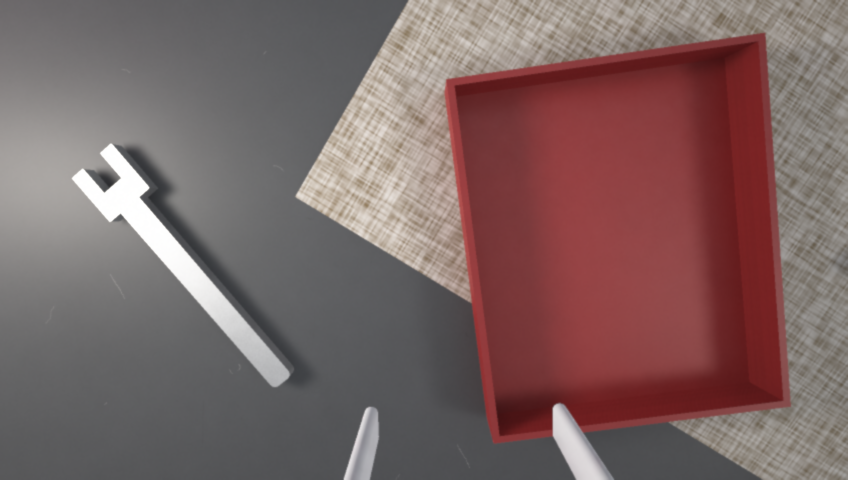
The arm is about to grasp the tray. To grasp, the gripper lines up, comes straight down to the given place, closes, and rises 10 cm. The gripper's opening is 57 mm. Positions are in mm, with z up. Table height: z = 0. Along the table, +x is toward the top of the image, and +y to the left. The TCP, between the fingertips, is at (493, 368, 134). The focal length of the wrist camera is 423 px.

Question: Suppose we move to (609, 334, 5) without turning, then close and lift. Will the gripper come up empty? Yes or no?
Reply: Yes

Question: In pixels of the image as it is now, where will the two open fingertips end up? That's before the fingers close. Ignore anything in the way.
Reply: (457, 131) and (552, 128)

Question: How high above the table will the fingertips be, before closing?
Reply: 5 mm
